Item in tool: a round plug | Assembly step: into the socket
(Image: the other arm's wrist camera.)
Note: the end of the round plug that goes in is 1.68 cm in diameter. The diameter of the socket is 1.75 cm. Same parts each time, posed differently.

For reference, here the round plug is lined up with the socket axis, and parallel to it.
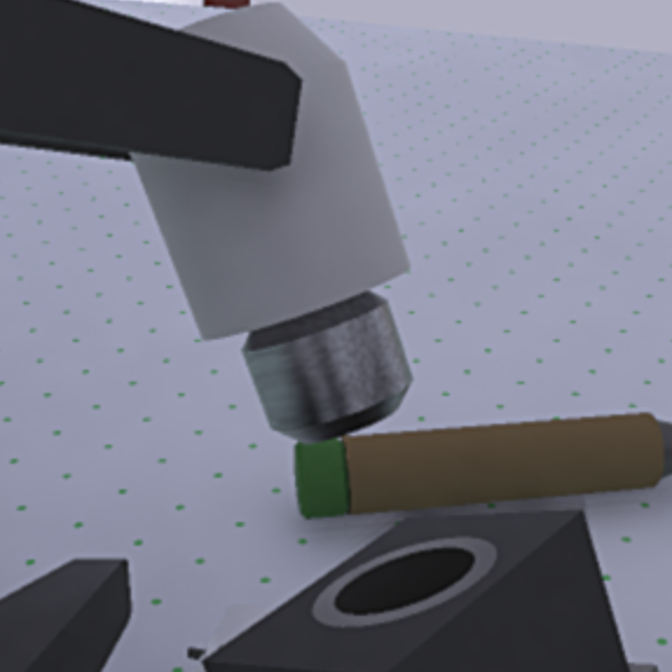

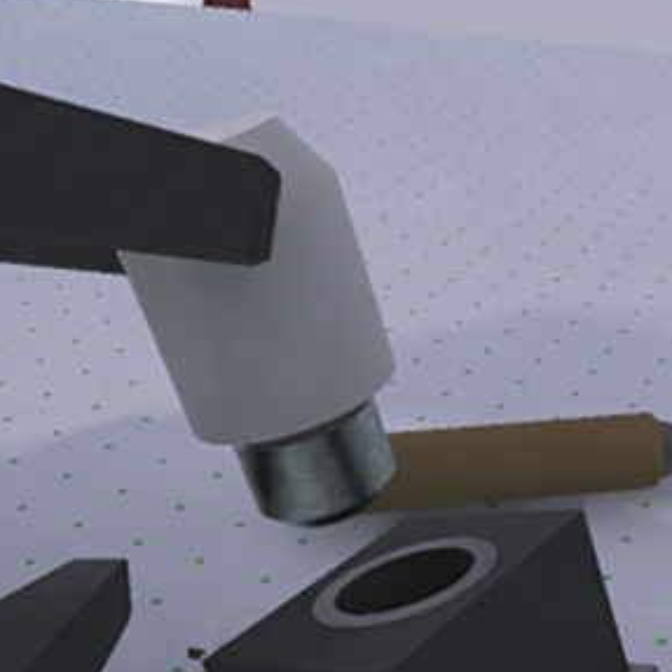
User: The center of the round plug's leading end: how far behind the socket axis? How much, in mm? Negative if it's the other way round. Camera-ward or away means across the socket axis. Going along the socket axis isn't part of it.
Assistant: 3.3
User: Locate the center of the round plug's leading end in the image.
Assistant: (332, 501)
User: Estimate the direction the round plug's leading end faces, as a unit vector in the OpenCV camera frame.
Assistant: [0.28, 0.84, 0.47]

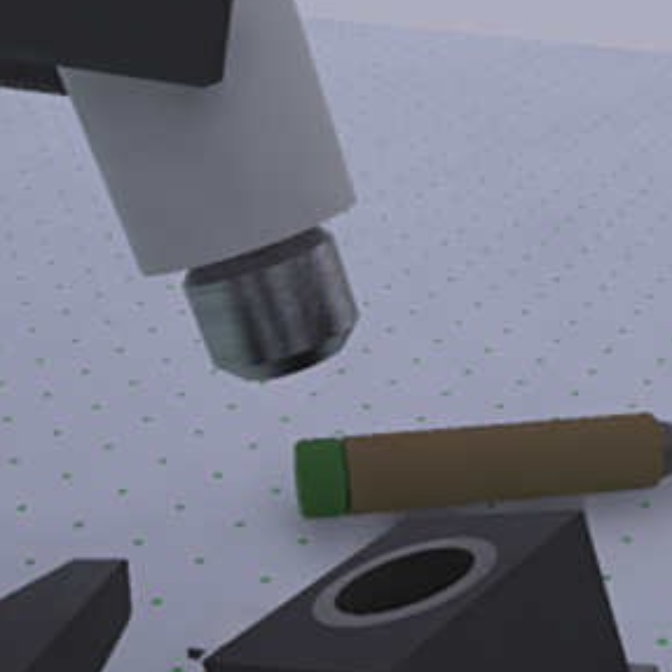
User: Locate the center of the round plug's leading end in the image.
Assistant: (293, 360)
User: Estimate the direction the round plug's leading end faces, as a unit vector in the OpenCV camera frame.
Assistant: [0.29, 0.87, 0.41]

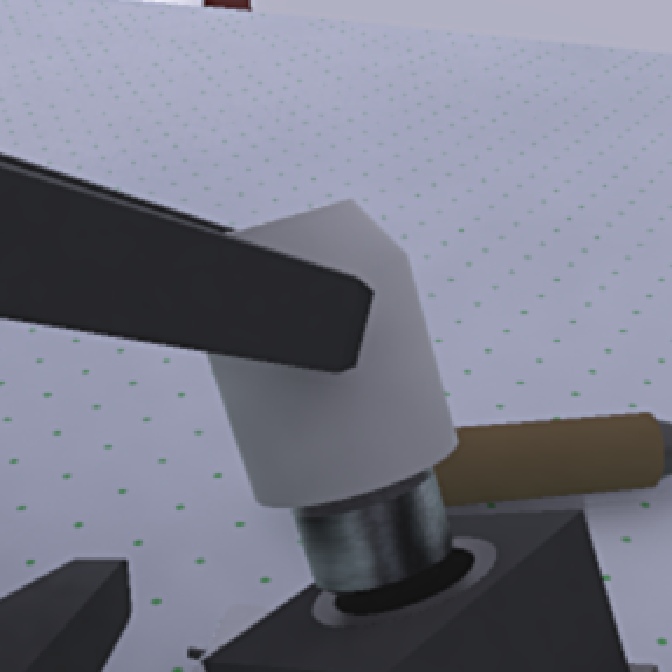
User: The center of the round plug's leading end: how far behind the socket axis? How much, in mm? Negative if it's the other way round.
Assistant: 0.0
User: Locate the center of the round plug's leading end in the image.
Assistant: (389, 579)
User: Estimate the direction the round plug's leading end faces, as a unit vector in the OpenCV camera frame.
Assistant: [0.26, 0.91, 0.31]

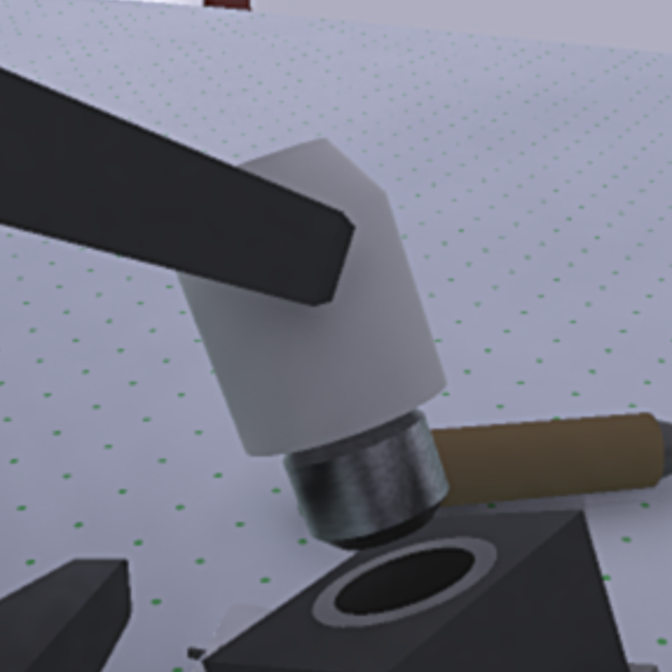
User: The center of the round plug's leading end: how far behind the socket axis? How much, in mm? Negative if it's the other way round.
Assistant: 0.1
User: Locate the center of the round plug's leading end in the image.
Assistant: (385, 528)
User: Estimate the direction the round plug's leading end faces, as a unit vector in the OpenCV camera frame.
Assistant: [0.31, 0.90, 0.30]

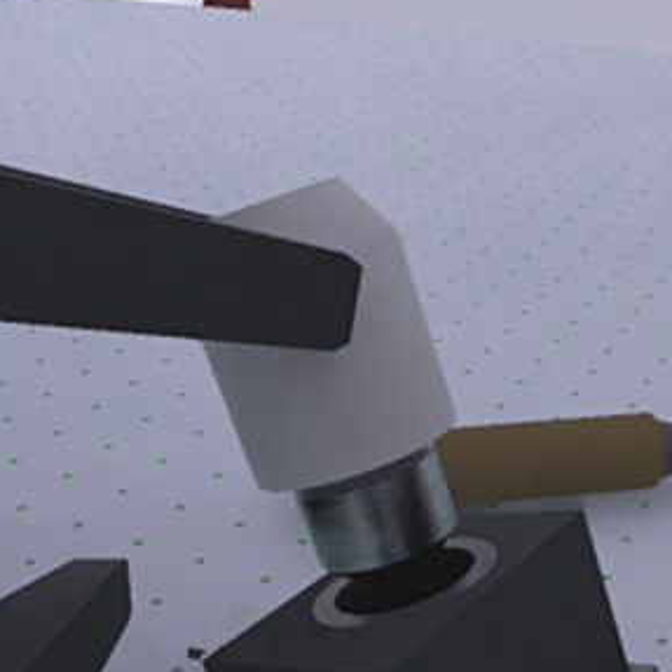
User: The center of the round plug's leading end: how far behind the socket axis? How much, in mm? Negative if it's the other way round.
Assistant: 0.0
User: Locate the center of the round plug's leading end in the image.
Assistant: (395, 558)
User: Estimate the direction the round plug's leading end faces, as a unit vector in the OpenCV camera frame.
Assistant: [0.31, 0.90, 0.32]
